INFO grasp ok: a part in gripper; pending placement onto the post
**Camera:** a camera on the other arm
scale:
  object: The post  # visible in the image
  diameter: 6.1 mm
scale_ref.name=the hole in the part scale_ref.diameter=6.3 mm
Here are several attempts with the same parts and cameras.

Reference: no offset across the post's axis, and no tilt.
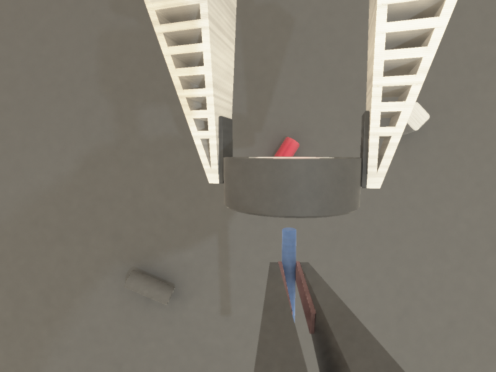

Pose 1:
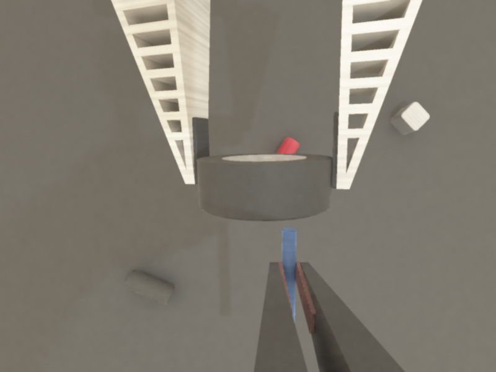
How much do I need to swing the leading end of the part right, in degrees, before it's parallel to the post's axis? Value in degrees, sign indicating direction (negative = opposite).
-1
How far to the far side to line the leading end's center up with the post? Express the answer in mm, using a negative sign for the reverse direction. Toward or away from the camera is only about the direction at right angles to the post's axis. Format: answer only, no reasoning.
-1.3
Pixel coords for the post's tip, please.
(289,229)

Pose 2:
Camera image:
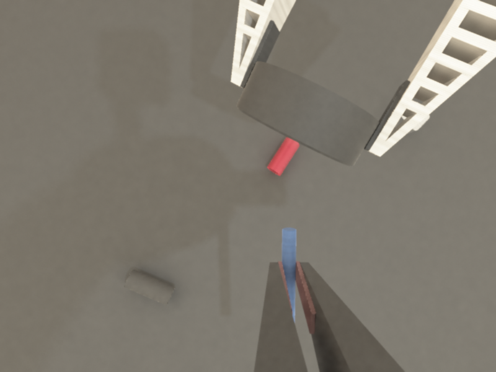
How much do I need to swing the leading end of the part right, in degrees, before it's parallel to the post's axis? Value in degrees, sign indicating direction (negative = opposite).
27
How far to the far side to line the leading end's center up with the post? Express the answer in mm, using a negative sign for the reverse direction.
-6.3
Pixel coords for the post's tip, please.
(289,229)

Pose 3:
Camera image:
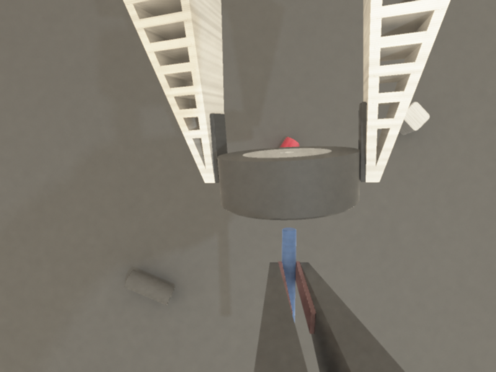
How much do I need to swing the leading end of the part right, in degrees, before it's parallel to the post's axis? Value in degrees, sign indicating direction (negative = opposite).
-3
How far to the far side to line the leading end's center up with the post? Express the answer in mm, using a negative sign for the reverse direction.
2.1
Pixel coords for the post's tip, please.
(289,229)

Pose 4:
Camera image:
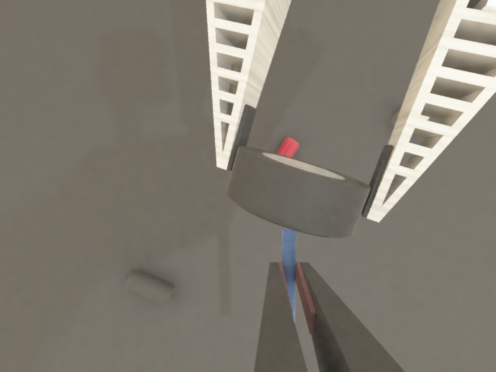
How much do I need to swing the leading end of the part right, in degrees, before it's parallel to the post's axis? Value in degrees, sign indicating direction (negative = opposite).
17
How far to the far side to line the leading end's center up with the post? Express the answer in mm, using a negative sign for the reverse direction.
-1.0
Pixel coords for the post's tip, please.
(289,229)

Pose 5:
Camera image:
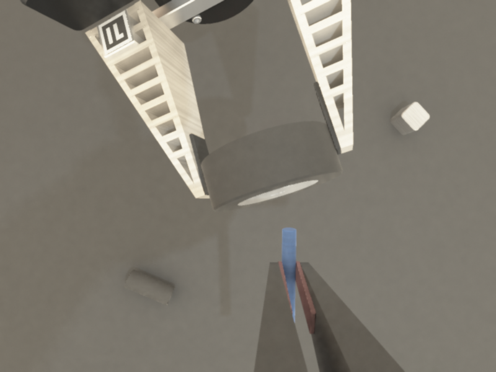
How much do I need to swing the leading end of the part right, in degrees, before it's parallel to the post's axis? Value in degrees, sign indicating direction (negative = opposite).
-18
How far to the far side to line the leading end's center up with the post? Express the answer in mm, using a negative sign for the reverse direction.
0.8
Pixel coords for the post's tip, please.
(289,229)

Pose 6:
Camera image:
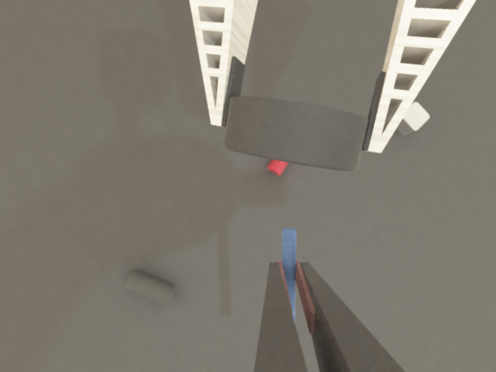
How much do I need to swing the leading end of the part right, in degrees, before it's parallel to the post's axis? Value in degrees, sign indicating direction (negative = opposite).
10
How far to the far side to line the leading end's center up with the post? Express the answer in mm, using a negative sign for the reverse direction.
-0.9
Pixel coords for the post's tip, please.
(289,229)

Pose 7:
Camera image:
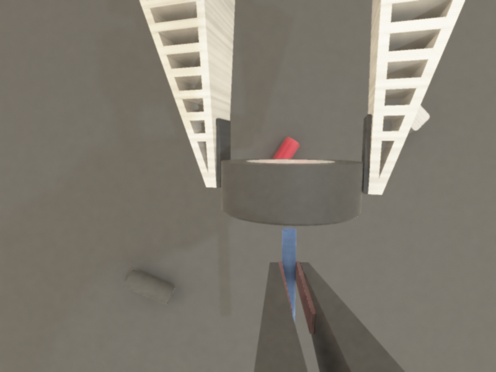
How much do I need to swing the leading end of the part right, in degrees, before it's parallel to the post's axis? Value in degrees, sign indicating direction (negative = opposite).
0
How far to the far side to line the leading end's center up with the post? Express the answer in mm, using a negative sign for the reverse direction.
3.6
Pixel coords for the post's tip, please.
(289,229)
